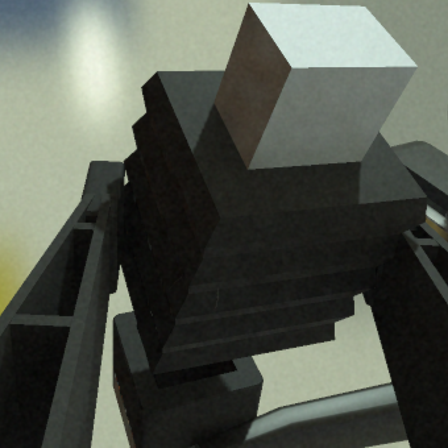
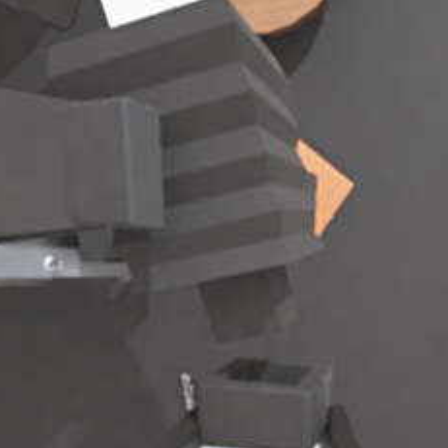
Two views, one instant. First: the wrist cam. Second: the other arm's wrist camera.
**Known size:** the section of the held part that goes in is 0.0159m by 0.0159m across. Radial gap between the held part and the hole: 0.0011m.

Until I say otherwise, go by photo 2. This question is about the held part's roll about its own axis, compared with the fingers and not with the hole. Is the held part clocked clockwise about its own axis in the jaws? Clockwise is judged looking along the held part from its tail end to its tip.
no
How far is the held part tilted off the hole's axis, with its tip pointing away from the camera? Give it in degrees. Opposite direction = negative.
1
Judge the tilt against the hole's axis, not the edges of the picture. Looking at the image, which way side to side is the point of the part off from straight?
Right
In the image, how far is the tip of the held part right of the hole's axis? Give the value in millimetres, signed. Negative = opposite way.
-2.6
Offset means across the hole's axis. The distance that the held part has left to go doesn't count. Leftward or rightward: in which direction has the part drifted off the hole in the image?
Leftward
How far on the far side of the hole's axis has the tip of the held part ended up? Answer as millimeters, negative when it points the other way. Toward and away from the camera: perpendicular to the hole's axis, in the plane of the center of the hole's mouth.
-1.1
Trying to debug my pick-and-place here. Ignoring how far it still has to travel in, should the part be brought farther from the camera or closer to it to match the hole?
Farther
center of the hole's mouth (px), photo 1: x=185, y=347
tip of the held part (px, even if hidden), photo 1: x=199, y=317
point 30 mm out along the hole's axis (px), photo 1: x=194, y=245
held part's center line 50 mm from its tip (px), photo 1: x=275, y=155
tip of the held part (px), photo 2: x=259, y=329
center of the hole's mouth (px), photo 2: x=270, y=372
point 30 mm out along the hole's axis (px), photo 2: x=269, y=247
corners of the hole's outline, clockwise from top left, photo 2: x=221, y=379, x=247, y=362, x=312, y=367, x=297, y=385
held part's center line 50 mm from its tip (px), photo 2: x=190, y=87
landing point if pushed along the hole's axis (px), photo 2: x=259, y=374
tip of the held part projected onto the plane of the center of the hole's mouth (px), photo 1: x=195, y=352
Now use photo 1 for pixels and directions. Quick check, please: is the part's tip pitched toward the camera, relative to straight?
No
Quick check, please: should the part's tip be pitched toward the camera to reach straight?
Yes
